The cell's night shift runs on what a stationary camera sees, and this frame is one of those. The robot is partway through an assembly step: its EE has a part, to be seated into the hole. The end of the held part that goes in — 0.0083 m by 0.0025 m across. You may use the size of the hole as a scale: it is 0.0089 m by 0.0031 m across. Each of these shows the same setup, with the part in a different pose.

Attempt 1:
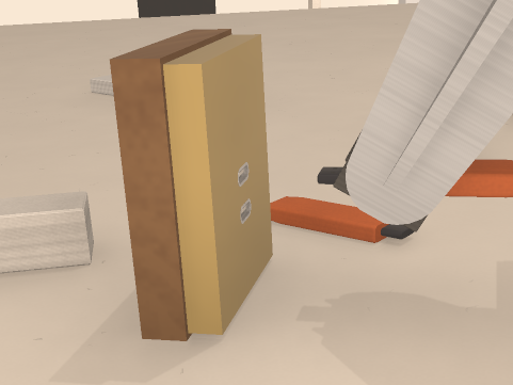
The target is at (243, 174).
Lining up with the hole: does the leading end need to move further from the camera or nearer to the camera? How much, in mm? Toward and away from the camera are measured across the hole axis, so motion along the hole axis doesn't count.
0.0 mm

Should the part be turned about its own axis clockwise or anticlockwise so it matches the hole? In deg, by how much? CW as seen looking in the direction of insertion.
0°

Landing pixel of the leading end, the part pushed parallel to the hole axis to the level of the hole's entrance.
(243, 174)

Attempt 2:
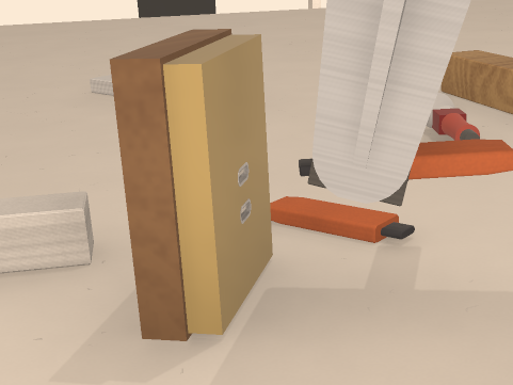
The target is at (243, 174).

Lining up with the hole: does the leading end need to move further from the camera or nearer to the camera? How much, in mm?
4.2 mm further

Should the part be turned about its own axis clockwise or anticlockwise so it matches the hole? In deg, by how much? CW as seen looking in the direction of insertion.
0°

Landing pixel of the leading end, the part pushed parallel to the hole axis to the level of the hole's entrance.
(238, 167)

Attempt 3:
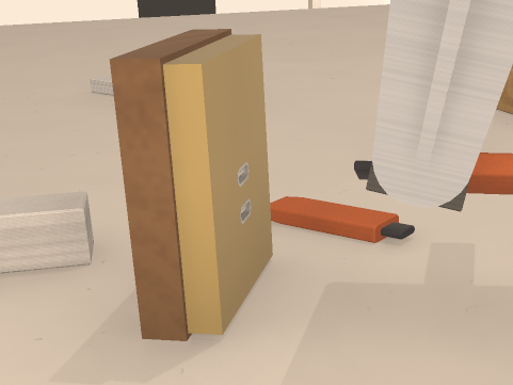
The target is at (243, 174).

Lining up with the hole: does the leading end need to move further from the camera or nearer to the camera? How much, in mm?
0.0 mm

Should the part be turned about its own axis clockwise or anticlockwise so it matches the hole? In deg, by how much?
35° anticlockwise

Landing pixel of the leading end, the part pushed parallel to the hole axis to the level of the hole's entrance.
(243, 168)

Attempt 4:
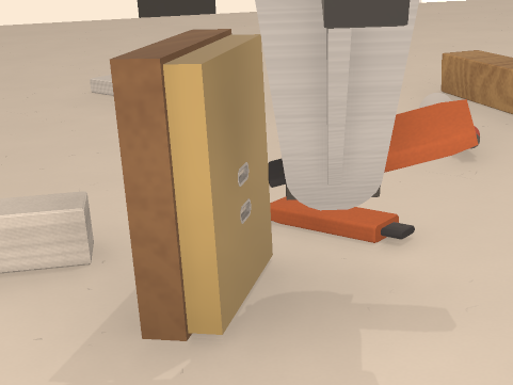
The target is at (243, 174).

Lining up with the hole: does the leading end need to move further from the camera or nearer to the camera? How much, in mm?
0.2 mm further

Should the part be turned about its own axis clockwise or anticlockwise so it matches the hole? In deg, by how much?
28° clockwise

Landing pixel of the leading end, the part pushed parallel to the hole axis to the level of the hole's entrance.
(243, 174)

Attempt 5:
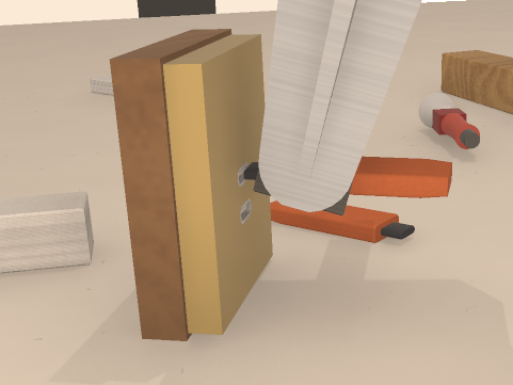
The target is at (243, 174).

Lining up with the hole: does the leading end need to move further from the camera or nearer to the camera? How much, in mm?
3.4 mm nearer

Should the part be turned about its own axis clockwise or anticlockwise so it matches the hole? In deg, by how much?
3° clockwise

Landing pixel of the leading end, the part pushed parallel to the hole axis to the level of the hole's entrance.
(246, 170)

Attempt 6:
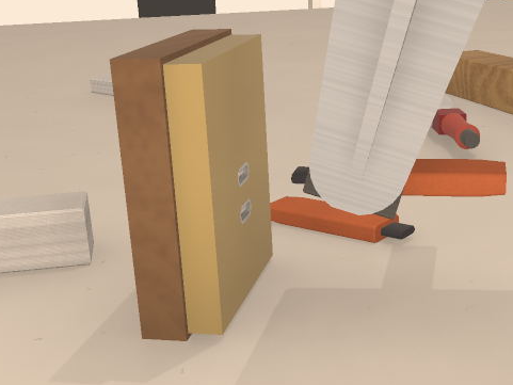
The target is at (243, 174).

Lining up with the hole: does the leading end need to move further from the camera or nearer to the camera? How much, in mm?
0.0 mm

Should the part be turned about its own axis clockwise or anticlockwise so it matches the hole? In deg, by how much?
0°

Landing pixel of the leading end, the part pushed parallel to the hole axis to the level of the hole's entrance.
(243, 174)

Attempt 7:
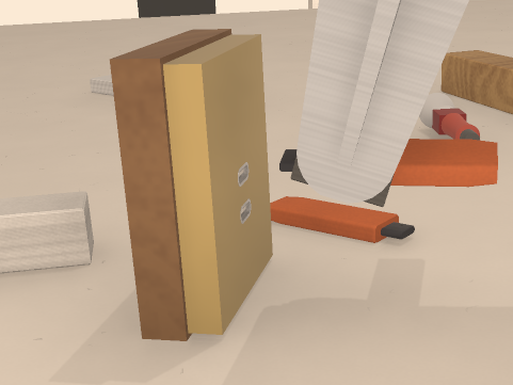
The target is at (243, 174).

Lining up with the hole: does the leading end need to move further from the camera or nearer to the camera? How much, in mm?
4.1 mm further

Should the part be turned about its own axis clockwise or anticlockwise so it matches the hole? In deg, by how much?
13° clockwise

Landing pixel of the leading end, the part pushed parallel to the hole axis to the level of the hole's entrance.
(238, 159)

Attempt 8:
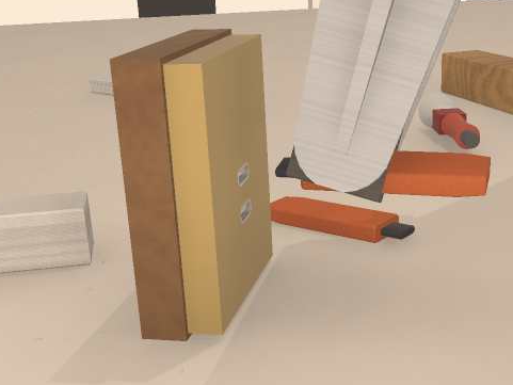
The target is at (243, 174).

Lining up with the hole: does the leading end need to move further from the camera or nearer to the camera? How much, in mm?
0.7 mm nearer

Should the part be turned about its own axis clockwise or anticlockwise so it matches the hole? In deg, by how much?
8° clockwise

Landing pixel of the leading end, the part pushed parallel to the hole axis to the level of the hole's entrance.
(244, 166)
